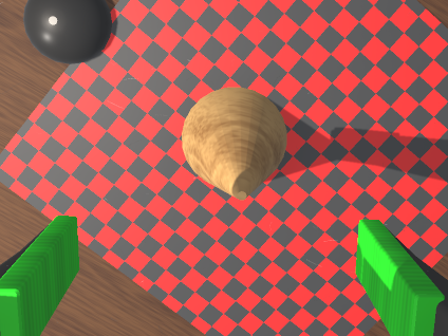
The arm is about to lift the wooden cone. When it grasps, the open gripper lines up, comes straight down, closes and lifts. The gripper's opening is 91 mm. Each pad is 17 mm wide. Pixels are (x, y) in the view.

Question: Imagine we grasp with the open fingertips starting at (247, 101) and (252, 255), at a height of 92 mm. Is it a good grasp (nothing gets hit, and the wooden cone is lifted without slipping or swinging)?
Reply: Yes.
